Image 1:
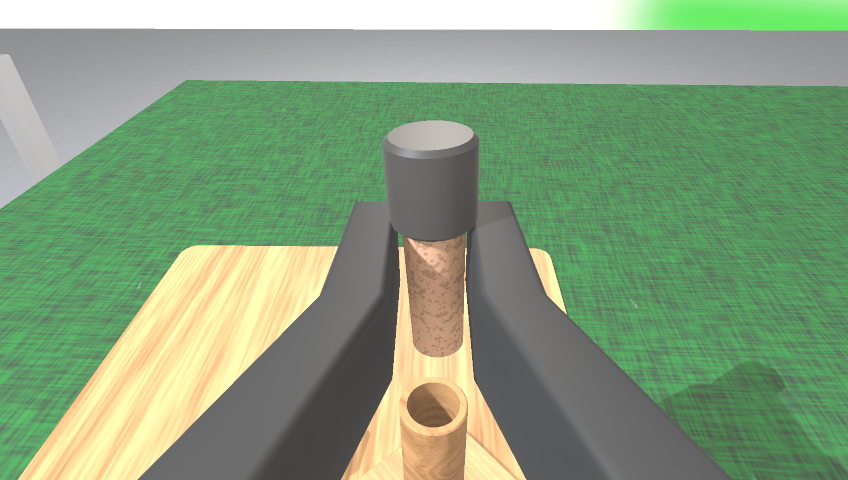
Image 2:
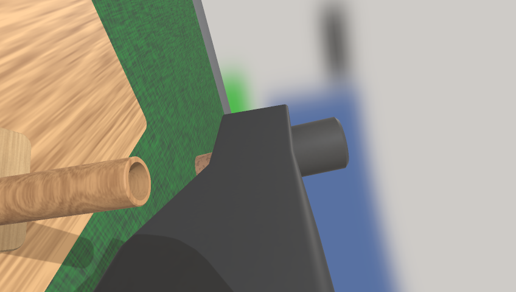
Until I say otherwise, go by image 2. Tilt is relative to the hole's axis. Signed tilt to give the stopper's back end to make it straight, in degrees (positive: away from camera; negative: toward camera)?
-2°
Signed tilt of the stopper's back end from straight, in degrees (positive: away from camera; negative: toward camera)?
+2°
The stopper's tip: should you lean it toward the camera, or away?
away
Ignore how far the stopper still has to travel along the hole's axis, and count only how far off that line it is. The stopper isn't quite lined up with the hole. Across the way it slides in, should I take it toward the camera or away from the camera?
toward
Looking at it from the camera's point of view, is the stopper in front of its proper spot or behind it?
behind
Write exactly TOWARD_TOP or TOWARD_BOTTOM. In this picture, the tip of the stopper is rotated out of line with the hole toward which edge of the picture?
TOWARD_BOTTOM
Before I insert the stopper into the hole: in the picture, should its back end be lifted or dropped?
Dropped
